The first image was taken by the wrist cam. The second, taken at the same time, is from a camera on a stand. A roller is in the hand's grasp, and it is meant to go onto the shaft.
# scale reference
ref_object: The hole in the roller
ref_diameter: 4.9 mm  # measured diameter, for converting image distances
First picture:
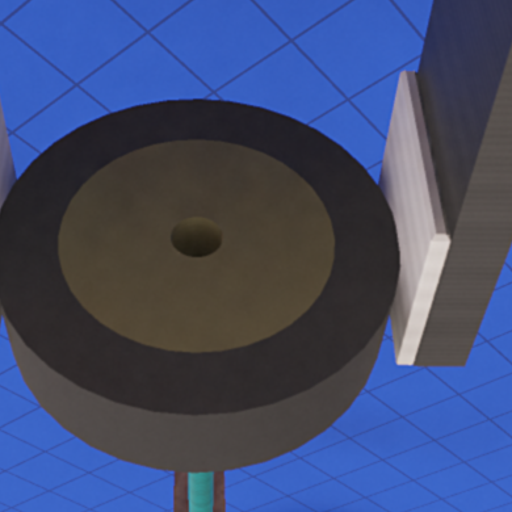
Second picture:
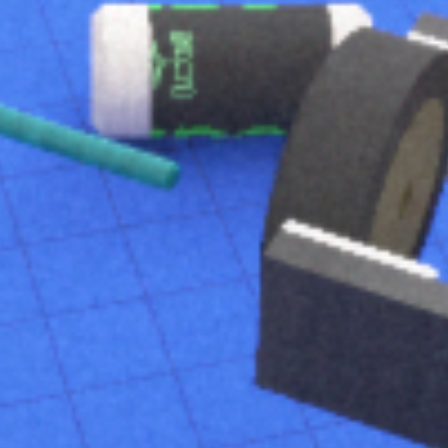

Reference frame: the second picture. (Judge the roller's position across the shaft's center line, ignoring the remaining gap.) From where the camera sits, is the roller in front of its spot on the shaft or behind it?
in front

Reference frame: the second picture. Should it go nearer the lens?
No

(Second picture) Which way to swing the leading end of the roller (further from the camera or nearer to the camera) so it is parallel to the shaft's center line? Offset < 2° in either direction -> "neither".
neither
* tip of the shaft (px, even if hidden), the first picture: [200, 346]
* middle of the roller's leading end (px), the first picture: [196, 307]
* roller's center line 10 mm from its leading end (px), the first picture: [196, 245]
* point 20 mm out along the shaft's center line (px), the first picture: [200, 240]
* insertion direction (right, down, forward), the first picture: [-0.01, 0.62, 0.79]
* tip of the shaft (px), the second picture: [176, 178]
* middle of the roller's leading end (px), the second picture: [319, 173]
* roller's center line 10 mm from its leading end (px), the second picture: [395, 196]
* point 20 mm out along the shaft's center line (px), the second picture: [322, 227]
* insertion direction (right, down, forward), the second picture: [-0.93, -0.29, 0.23]
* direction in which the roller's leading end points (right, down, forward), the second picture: [-0.93, -0.28, 0.25]
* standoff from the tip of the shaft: 18.9 mm
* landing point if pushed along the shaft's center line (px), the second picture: [179, 127]
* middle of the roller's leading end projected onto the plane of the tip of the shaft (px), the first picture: [197, 404]

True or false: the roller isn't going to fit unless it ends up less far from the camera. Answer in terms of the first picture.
False

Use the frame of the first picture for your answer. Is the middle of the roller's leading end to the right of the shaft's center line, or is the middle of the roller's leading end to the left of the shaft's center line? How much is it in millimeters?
0.5 mm left
